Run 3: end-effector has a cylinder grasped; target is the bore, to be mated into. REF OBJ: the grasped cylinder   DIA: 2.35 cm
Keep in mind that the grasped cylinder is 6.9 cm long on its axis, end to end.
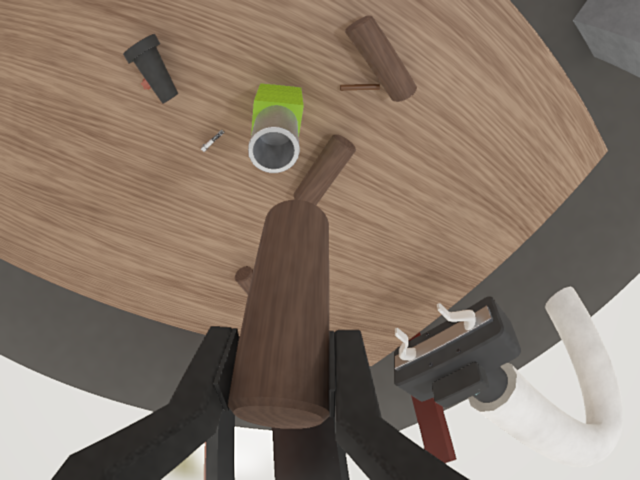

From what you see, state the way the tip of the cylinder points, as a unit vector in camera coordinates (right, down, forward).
[0.00, -0.67, 0.74]

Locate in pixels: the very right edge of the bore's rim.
(294,151)

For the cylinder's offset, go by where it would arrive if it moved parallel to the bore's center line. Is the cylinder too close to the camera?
Yes.

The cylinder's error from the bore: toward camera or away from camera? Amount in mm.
Toward camera, 5.5 mm.

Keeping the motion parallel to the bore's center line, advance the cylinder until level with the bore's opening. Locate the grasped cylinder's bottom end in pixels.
(293,142)

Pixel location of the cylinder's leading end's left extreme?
(269,221)

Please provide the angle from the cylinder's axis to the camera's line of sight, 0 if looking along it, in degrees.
40 degrees

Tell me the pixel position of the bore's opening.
(273,151)

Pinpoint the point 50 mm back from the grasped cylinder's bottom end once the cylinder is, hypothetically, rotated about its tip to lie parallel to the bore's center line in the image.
(305,347)

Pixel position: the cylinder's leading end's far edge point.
(296,243)

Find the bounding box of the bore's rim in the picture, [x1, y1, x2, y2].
[252, 131, 294, 169]

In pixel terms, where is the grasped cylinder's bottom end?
(297,223)

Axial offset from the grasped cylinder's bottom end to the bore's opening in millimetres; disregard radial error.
70.6 mm
